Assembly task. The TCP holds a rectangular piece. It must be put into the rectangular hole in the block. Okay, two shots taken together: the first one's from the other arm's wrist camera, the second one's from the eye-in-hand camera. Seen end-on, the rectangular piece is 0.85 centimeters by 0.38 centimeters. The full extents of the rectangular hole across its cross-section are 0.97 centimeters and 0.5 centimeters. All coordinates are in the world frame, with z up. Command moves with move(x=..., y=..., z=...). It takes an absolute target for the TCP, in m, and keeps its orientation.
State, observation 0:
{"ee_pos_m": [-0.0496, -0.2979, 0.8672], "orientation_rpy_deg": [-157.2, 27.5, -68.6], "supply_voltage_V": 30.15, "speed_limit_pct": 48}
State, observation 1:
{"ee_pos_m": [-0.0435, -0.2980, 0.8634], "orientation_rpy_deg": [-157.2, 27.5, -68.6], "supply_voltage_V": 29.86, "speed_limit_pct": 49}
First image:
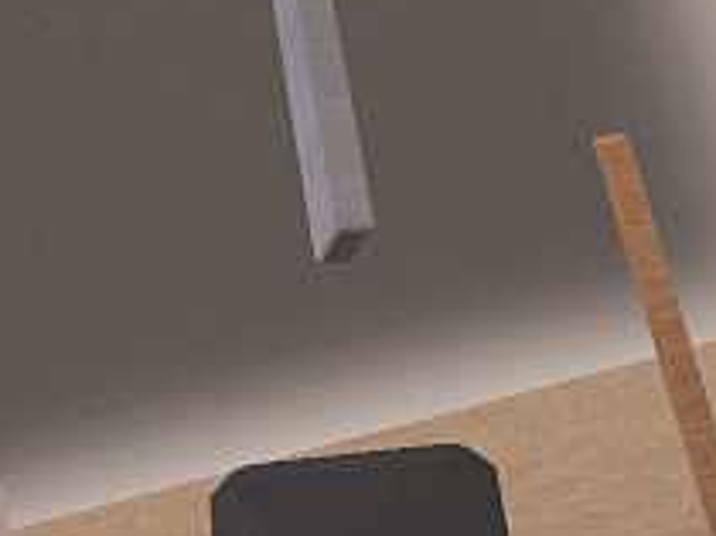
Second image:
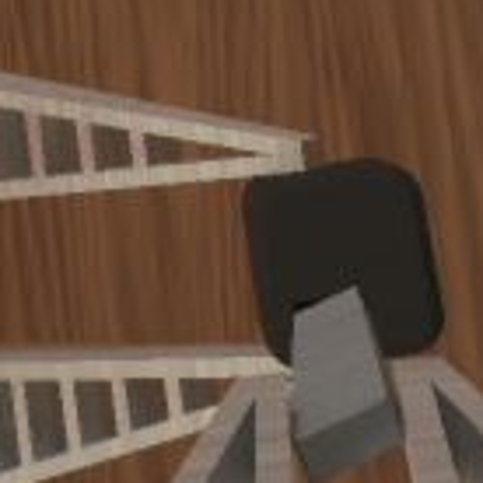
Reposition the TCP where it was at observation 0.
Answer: move(x=-0.0496, y=-0.2979, z=0.8672)
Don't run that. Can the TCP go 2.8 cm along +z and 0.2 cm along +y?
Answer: move(x=-0.0435, y=-0.2960, z=0.8914)
